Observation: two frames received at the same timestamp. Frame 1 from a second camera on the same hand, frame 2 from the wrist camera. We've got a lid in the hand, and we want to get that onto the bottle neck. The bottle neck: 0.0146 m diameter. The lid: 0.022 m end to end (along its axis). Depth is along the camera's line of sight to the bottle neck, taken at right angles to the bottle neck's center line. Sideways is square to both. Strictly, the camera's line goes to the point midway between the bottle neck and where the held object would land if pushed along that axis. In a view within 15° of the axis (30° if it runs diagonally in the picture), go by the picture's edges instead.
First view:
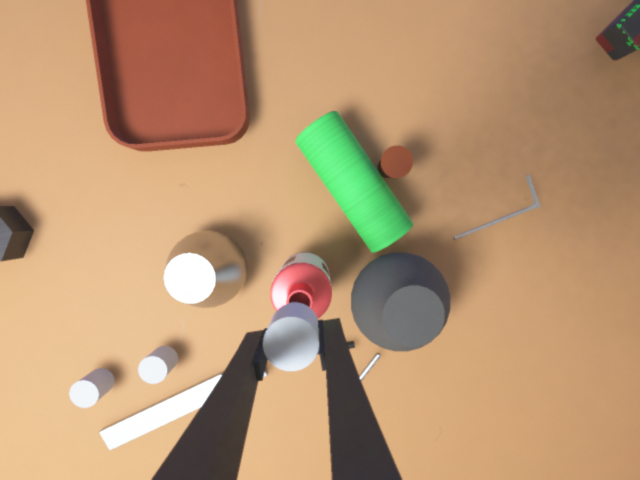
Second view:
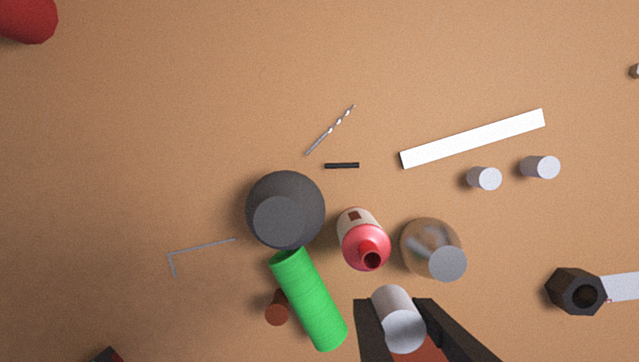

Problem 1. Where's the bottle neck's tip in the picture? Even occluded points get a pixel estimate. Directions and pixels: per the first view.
(299, 302)

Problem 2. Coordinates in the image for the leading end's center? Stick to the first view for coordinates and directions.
(294, 325)

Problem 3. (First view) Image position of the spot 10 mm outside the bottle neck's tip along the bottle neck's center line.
(298, 307)

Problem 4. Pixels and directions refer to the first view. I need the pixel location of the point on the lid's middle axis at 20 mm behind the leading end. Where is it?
(291, 342)

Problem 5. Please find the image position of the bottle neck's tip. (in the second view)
(372, 260)

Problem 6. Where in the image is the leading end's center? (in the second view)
(389, 302)

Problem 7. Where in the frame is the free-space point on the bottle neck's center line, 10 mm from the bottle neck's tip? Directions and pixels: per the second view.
(375, 267)

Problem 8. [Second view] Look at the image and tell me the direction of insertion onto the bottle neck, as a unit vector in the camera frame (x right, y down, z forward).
[0.00, -0.12, 0.99]

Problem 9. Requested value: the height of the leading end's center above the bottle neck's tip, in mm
47 mm

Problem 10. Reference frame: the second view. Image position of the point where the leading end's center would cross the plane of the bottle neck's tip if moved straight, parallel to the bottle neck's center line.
(371, 263)

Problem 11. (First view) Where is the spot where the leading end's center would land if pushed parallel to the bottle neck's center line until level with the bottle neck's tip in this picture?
(300, 299)

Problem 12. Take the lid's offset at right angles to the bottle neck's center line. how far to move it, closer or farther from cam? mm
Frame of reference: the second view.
closer, 1 mm

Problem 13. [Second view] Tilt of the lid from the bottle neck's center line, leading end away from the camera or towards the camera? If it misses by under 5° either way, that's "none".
none
